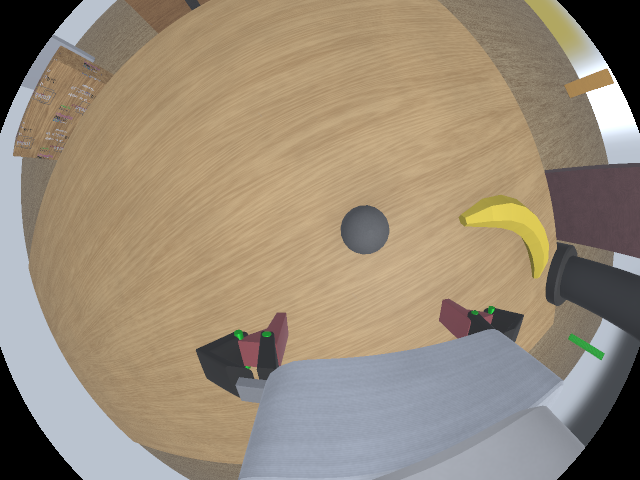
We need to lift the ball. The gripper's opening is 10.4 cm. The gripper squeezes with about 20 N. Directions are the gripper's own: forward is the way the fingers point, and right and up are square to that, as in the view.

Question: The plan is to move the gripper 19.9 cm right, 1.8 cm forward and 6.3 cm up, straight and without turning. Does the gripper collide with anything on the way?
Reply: Yes

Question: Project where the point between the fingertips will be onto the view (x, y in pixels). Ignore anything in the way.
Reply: [538, 220]
